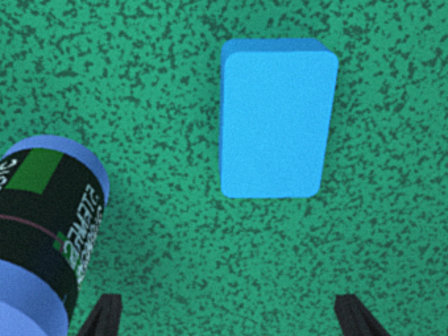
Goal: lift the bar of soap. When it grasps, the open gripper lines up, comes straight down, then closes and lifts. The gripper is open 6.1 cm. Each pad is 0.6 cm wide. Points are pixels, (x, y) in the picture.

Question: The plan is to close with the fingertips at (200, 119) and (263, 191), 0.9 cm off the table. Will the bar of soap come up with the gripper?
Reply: No
